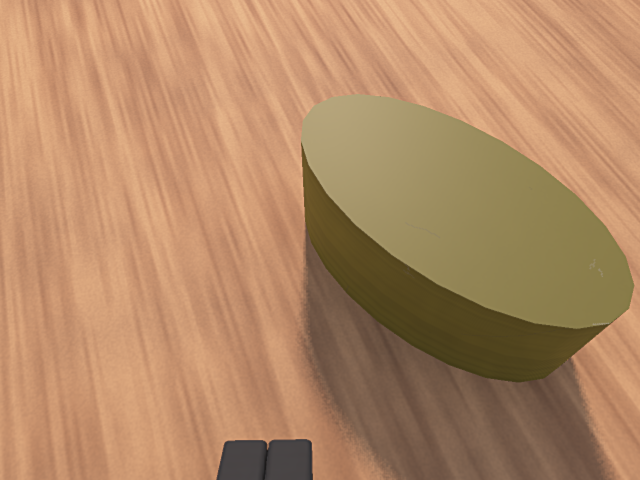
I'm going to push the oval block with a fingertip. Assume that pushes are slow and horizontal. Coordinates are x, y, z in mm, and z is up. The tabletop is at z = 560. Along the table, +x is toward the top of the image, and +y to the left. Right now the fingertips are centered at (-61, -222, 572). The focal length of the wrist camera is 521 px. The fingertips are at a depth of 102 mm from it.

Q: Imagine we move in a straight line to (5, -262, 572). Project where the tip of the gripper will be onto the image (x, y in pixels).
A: (432, 192)

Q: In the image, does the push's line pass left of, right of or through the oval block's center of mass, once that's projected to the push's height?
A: Left of it

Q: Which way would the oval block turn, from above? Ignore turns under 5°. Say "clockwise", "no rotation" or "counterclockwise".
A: clockwise

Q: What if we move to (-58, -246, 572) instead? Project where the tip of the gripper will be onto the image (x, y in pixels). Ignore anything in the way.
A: (389, 444)
